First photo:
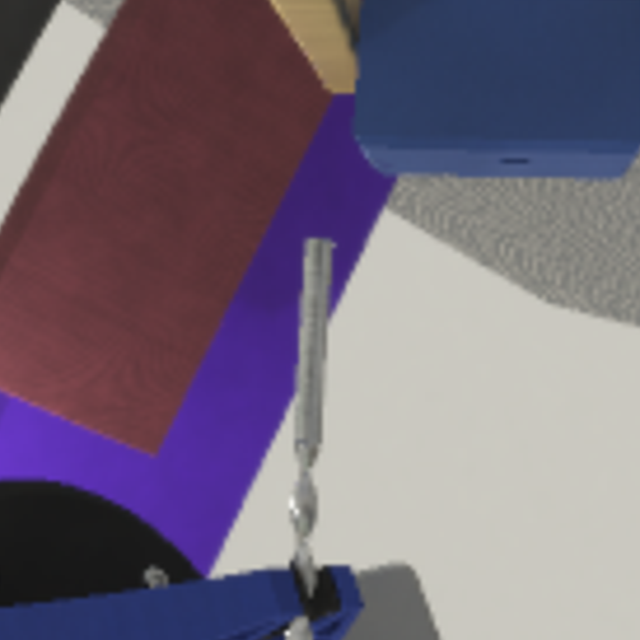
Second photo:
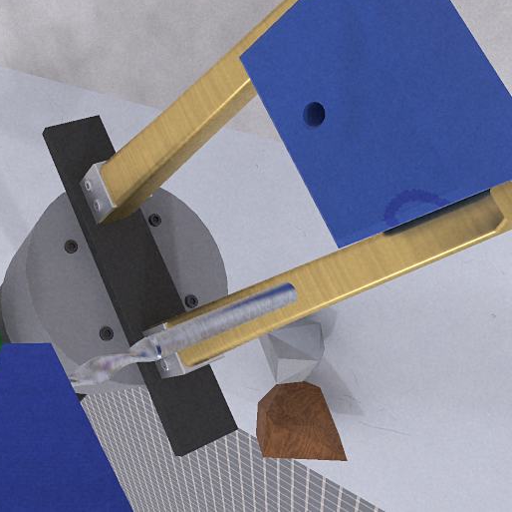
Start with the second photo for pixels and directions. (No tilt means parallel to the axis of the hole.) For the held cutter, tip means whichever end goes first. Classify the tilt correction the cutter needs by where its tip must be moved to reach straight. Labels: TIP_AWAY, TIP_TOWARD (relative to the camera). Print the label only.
TIP_AWAY
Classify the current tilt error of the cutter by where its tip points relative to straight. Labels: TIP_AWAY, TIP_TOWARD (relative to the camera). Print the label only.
TIP_TOWARD
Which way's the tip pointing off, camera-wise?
Toward the camera.
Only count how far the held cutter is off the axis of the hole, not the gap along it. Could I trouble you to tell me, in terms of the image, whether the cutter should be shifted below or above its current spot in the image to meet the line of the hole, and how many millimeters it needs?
Above, 27 mm
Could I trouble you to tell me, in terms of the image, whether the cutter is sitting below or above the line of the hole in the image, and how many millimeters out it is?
Below, 27 mm
